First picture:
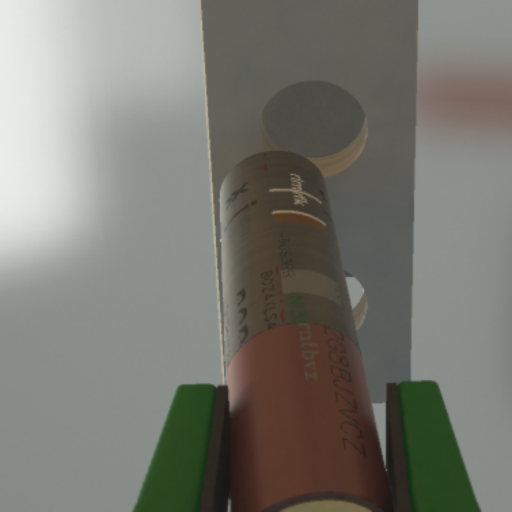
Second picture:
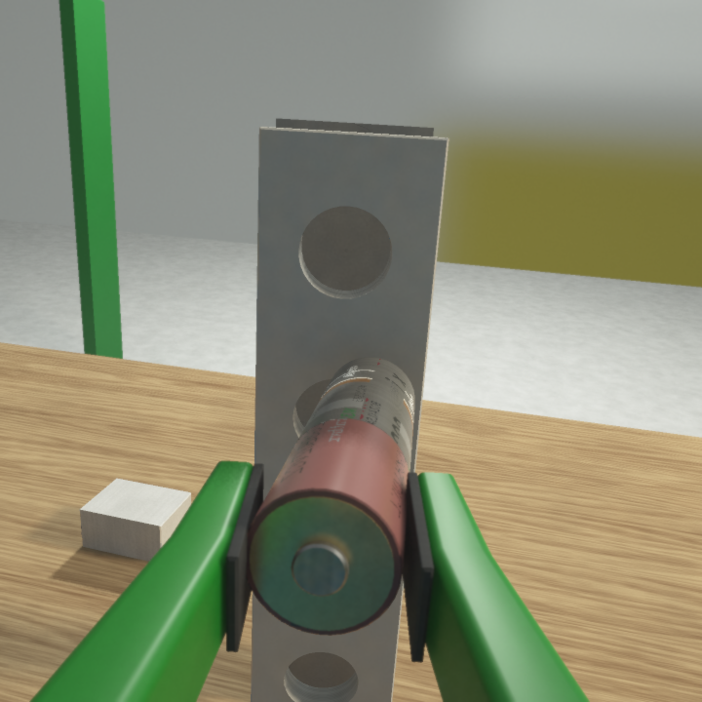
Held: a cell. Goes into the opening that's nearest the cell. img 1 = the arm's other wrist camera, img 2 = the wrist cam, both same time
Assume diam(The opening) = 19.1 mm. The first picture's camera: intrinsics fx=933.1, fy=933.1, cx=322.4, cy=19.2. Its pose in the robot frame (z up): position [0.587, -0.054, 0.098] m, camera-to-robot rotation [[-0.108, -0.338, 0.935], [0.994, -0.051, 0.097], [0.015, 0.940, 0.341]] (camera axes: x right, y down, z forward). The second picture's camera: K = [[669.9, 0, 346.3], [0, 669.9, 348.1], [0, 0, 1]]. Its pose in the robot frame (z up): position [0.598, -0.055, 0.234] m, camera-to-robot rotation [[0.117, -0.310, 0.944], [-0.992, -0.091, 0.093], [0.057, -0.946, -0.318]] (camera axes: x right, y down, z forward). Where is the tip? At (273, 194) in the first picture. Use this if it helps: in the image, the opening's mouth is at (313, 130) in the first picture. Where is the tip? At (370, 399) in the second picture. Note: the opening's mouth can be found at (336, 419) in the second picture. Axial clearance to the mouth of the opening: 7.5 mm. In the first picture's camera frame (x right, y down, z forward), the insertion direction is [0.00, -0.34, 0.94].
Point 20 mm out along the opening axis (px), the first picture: (312, 188)
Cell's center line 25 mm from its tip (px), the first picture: (285, 296)
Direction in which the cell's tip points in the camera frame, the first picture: [-0.12, -0.43, 0.90]
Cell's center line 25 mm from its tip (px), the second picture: (358, 441)
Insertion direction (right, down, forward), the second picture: [0.01, -0.32, 0.95]
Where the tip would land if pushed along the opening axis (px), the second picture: (369, 386)
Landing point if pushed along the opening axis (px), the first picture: (275, 172)
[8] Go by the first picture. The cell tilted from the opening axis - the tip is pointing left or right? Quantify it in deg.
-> 7° left
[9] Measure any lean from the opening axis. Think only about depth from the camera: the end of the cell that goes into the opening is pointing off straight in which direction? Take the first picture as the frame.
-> Toward the camera
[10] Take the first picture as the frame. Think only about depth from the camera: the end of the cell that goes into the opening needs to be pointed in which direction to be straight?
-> Away from the camera
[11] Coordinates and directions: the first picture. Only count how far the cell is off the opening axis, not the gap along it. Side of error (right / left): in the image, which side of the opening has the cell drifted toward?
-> Left
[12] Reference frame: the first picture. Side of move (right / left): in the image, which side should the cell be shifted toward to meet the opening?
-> Right
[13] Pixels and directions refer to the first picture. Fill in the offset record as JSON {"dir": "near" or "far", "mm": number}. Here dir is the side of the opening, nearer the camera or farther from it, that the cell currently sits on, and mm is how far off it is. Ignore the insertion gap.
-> {"dir": "far", "mm": 9}
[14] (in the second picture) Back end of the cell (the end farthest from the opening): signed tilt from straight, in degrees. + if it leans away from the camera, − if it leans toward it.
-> -6°
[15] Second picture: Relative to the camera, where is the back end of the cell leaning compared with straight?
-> Toward the camera
